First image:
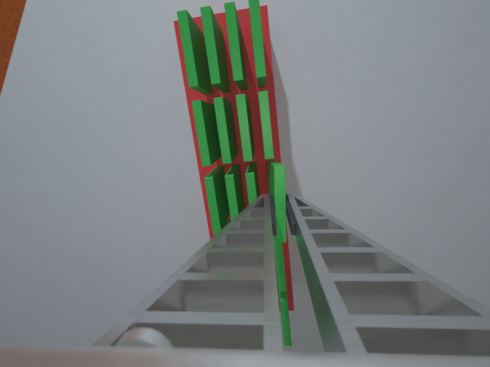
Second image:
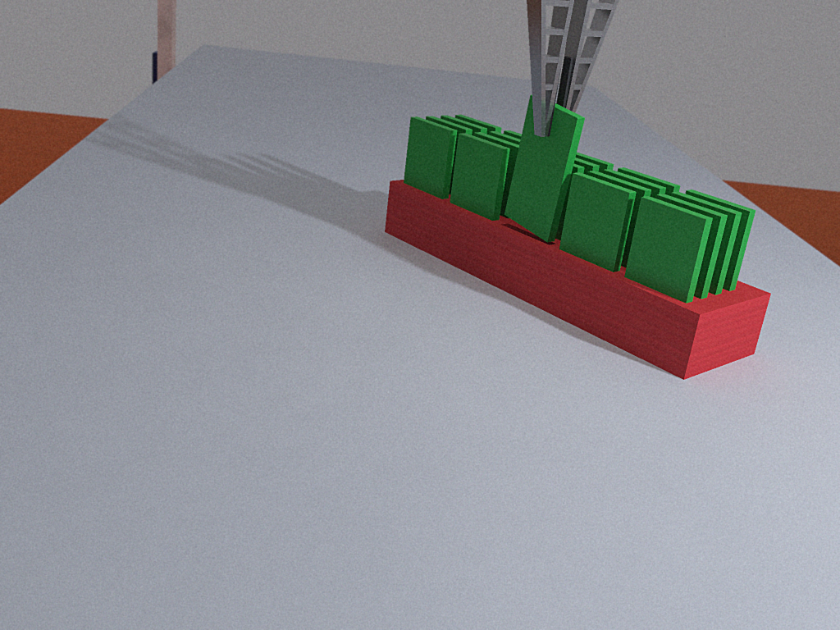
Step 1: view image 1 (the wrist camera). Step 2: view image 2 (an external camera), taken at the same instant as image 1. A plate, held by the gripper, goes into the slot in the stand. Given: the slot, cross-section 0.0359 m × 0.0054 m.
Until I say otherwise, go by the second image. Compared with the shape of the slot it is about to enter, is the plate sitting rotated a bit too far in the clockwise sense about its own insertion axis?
Yes
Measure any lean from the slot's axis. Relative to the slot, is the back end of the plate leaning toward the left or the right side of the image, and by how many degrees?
Toward the right side, 3 degrees
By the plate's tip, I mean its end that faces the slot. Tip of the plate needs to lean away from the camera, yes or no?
No
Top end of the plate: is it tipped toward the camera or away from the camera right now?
toward
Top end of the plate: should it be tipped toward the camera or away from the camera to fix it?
away
